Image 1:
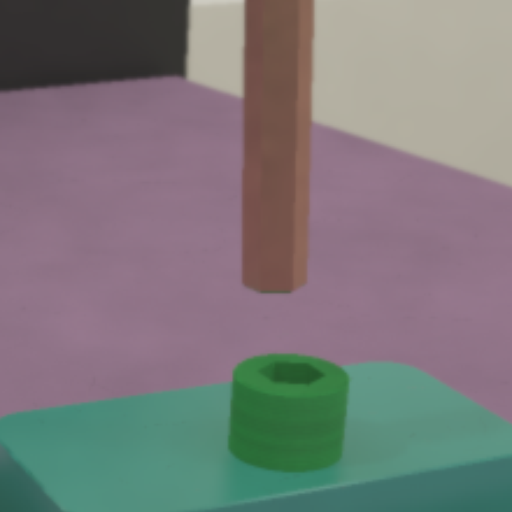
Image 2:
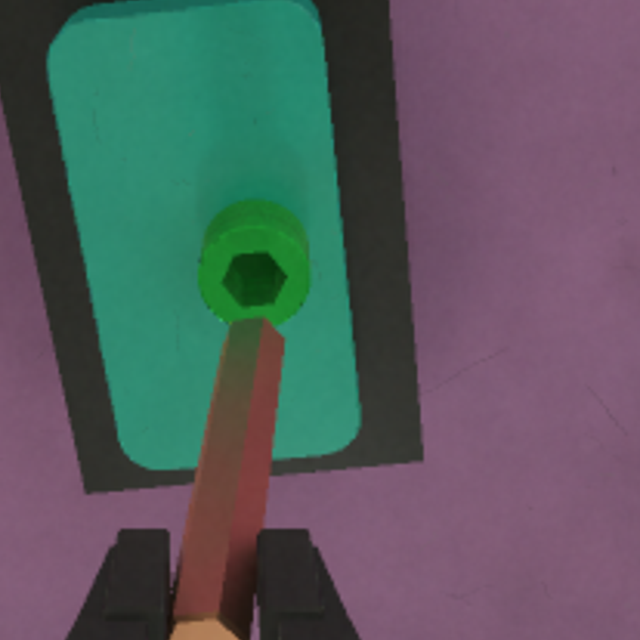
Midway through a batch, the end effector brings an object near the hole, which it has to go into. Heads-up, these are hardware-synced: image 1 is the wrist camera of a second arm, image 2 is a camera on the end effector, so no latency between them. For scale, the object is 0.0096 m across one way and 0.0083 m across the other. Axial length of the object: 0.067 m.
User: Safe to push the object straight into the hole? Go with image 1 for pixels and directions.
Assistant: No. Tilt the object's back end 3 degrees right and 2 degrees toward the camera, pivoting on its leading end. Roll it 4 degrees clockwise, as seen from its back end. Shift the object 3.6 mm right and 1.8 mm away from the camera. Then slide it straight in.
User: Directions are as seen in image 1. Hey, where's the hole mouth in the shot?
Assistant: (291,372)
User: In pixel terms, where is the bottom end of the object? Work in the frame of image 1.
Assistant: (274,286)
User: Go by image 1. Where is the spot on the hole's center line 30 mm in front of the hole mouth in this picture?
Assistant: (307,177)
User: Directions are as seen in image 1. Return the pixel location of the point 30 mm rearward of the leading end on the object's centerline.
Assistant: (277,77)
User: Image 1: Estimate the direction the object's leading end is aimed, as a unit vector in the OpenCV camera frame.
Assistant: [0.03, 0.92, 0.40]
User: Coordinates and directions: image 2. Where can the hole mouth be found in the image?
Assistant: (254,279)
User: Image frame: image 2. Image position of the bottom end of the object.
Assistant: (253,341)
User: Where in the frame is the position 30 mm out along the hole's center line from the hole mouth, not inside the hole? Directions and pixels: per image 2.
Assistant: (249,366)
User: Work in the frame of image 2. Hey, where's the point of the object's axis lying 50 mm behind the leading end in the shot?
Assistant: (220,546)
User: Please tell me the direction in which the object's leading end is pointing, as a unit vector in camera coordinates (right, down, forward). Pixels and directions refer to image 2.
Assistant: [0.06, -0.47, 0.88]
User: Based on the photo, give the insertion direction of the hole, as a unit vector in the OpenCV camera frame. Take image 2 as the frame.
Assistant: [0.01, -0.44, 0.90]
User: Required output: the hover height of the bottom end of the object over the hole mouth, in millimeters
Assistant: 14.0 mm
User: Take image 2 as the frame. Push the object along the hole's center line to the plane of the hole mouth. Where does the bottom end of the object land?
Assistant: (255,303)
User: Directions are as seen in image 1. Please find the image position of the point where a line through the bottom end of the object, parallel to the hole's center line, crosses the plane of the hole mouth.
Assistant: (267,375)
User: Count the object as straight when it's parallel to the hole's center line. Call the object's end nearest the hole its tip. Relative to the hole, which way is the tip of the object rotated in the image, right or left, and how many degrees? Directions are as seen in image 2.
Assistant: Right, 3 degrees
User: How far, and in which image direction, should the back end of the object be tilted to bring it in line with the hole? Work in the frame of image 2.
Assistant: 3° to the right
